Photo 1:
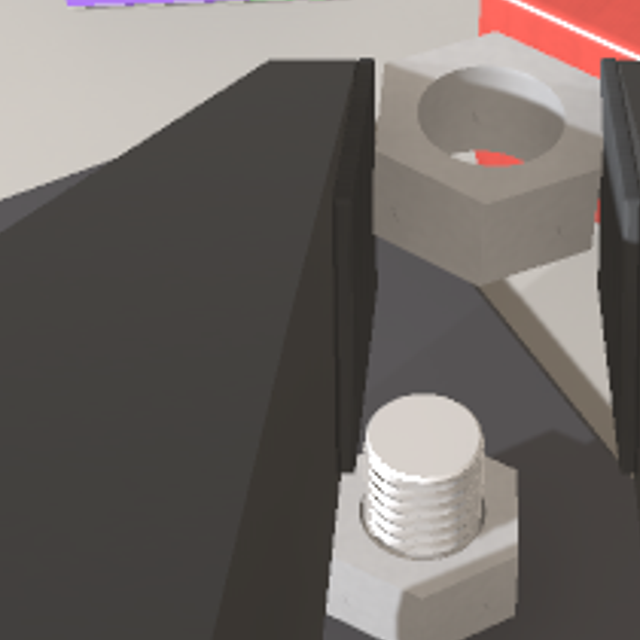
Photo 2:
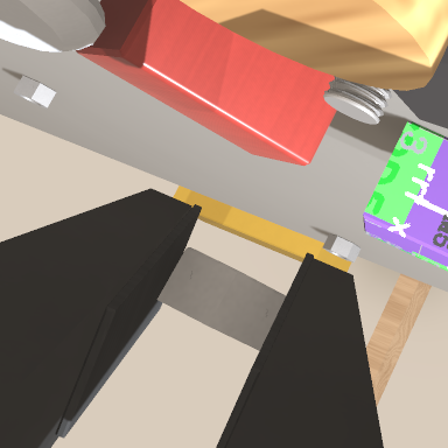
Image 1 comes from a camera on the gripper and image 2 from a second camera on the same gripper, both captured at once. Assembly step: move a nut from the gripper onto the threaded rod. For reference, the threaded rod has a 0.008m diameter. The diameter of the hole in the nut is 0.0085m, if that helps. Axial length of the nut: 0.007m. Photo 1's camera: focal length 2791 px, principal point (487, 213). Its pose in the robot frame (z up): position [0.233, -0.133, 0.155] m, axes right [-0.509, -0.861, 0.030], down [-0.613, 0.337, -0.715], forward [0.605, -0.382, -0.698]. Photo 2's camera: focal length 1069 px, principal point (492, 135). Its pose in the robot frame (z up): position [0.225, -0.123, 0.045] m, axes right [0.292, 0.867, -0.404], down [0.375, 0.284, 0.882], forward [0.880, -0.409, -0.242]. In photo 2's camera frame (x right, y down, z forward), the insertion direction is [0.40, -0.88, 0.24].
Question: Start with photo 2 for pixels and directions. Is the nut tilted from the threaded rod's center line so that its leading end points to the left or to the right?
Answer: Right

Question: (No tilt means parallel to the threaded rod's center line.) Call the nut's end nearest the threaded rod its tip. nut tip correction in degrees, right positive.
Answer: -2

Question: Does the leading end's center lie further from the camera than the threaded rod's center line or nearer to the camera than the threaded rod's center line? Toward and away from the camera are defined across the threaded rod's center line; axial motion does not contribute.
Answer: Nearer

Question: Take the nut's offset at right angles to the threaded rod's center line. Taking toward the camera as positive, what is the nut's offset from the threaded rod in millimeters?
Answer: 2.3 mm
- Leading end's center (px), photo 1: (483, 200)
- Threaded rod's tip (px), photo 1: (424, 435)
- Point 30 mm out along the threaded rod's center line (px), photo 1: (431, 94)
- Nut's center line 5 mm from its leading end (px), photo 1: (489, 138)
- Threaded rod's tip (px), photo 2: (350, 110)
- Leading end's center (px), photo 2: (238, 272)
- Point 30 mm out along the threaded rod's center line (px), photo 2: (240, 332)
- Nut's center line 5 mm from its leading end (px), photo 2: (217, 311)
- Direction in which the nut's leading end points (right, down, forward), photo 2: [0.44, -0.87, 0.24]
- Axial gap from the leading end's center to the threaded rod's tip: 0.0239 m
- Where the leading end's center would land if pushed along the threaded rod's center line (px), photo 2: (328, 95)
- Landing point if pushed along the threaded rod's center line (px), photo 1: (472, 464)

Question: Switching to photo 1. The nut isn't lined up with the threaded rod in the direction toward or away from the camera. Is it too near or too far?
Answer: Too near

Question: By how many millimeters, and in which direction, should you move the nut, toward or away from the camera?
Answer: 2.4 mm away from the camera
